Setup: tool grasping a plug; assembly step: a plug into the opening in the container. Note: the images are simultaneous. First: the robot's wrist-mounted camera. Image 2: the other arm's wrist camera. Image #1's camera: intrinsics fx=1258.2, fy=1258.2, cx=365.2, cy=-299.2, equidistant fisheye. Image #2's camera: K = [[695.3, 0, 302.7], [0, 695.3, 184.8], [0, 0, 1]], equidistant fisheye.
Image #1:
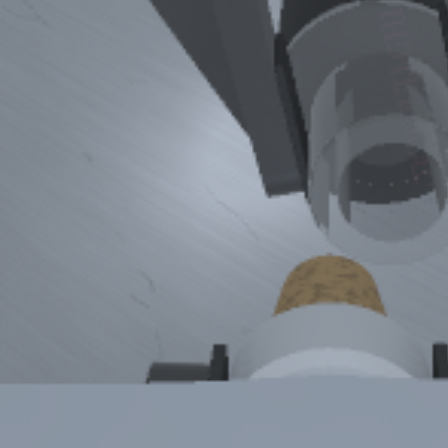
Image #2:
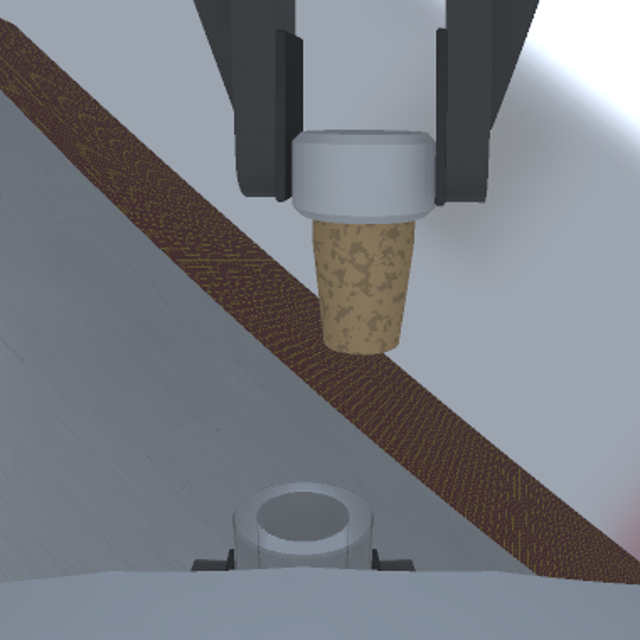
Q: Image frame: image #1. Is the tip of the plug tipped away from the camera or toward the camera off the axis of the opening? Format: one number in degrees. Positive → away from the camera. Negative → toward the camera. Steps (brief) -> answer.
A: If it were straight, the plug would be seen about 28° from end-on
It's seen about 28° from end-on
Its tail end leans 28 - 28 = 0°
Final answer: 0
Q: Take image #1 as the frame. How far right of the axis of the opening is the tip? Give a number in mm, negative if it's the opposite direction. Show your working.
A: Tip at (329, 296), opening at (392, 193)
Gap along the axis ≈ 25.7 mm
Pushed straight in, it lands at (328, 190)
Its miss has a component of 63.4 px left
Scale that way ≈ 8.99 px/mm
Offset = 63.4 / 8.99 = 7.1 mm
Final answer: -7.1
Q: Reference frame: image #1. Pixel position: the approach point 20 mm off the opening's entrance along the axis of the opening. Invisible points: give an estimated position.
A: (403, 272)
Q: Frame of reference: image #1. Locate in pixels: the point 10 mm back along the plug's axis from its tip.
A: (330, 349)
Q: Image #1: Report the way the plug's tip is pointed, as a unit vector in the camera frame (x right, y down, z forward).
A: [-0.03, -0.01, 1.00]
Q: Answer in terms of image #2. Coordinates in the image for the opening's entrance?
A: (303, 515)
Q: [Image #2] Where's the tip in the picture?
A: (361, 341)
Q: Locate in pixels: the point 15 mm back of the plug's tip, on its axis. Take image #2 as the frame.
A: (363, 216)
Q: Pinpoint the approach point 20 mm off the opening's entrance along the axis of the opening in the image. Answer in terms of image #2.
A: (303, 380)
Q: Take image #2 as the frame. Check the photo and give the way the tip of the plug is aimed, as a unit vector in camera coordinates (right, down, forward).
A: [0.00, 0.99, 0.12]
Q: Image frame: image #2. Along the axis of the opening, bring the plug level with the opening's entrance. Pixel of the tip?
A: (355, 522)
